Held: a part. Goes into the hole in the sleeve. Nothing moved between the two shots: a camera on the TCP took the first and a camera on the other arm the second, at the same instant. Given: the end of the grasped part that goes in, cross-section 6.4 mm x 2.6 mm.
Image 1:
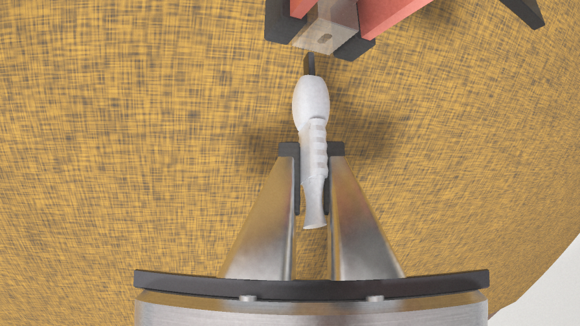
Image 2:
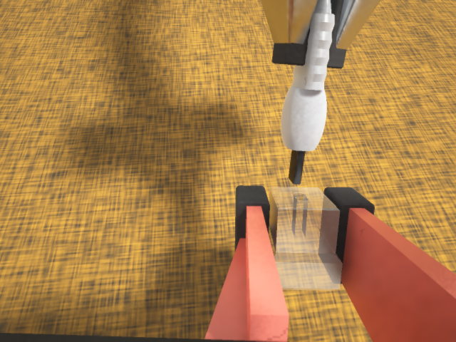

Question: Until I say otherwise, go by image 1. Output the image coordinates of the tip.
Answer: x=308, y=56

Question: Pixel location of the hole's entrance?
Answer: x=324, y=38

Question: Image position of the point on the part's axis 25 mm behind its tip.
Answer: x=311, y=116

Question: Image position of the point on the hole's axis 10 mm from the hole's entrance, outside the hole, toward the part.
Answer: x=325, y=63

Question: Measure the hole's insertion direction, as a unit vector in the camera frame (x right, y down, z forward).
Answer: [0.00, -0.98, 0.18]

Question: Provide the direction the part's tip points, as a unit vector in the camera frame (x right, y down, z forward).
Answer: [-0.01, -0.95, 0.31]

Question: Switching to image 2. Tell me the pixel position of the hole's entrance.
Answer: x=300, y=196

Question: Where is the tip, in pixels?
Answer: x=294, y=180

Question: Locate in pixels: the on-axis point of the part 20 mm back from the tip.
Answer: x=302, y=119

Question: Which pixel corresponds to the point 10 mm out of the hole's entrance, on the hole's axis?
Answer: x=303, y=162

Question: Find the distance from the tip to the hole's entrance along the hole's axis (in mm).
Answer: 2 mm

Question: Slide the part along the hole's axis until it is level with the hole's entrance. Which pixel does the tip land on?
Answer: x=294, y=185

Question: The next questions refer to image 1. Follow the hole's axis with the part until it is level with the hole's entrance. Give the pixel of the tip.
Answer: x=308, y=53

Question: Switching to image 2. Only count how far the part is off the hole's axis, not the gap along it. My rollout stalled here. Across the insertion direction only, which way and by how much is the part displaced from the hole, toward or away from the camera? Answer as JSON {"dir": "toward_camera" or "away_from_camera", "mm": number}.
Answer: {"dir": "away_from_camera", "mm": 11}

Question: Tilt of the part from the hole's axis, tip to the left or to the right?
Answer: left

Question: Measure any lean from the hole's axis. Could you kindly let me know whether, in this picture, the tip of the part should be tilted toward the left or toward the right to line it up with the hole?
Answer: The tip should be tilted toward the right.

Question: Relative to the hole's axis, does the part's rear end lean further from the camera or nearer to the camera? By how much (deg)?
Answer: nearer, 6°

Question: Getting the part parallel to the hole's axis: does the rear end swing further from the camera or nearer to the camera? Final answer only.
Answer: further

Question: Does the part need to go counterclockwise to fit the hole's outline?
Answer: No

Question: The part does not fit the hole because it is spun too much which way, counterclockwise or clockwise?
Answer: counterclockwise

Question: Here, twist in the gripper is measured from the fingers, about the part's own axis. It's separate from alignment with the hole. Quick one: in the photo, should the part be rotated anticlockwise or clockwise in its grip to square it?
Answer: It should be rotated anticlockwise in its grip.

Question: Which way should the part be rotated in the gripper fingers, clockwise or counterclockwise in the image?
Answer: Counterclockwise

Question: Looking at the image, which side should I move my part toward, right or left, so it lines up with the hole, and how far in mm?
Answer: Right, 2 mm
